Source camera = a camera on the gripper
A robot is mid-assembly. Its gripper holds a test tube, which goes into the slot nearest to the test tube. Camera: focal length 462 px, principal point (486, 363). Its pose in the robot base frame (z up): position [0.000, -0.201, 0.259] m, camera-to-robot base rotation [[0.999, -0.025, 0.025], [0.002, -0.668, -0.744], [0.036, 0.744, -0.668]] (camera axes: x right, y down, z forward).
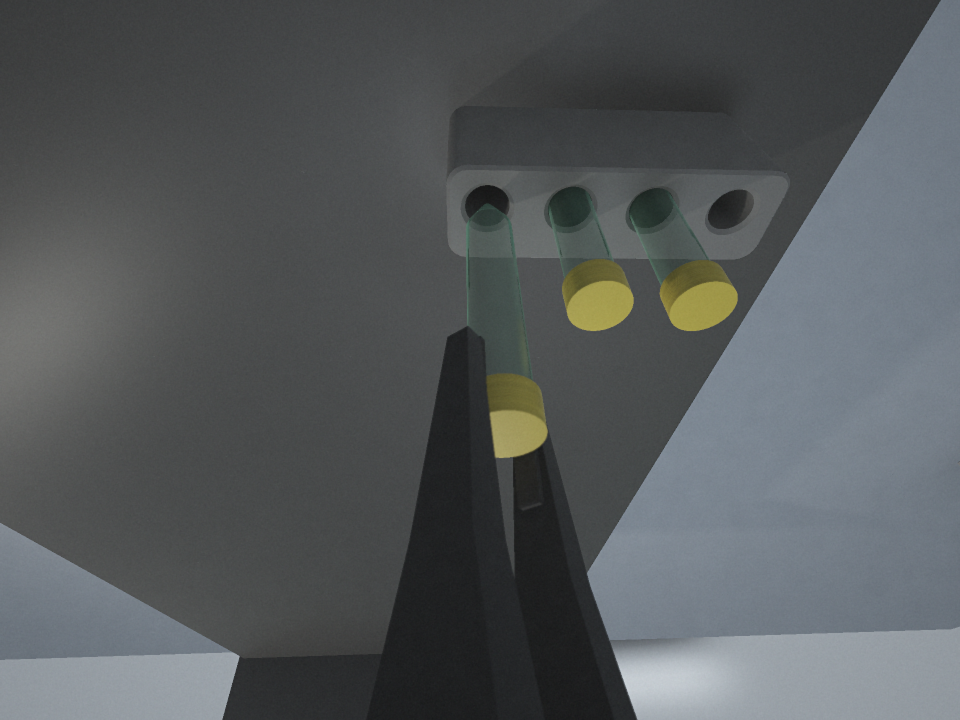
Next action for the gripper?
It's lined up and straight, so push it straight in.
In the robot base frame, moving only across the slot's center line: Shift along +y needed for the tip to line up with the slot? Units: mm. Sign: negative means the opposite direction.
0
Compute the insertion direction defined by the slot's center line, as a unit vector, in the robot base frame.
[0.00, 0.00, -1.00]
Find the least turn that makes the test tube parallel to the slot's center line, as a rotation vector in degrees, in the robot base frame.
[0, 0, 0]
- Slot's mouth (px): (487, 208)
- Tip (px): (487, 208)
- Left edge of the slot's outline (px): (465, 210)
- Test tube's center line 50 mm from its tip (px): (492, 277)
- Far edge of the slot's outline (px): (488, 228)
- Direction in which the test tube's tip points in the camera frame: [-0.04, -0.74, 0.67]
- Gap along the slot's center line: 0 mm
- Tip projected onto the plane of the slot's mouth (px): (487, 208)
